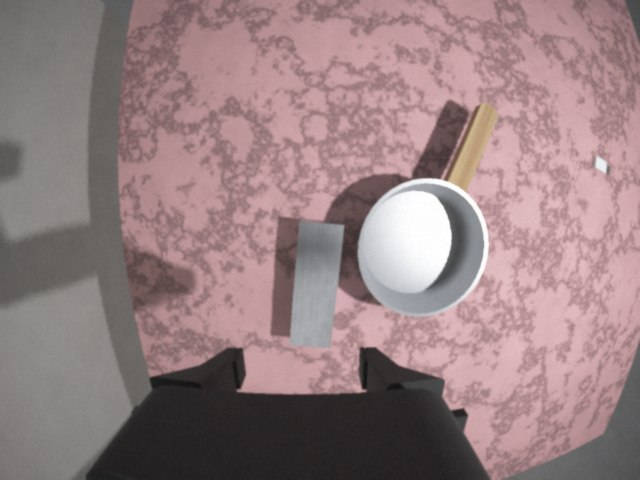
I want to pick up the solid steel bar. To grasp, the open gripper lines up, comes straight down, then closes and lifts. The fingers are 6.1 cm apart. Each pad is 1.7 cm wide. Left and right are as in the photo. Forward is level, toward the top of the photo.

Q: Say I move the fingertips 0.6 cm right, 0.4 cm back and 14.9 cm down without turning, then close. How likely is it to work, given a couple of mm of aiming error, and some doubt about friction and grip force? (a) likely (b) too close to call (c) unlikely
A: b

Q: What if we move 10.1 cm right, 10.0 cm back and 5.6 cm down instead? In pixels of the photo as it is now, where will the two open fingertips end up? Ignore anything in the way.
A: (391, 425) and (457, 416)

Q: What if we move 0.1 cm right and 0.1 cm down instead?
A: (247, 360) and (360, 360)
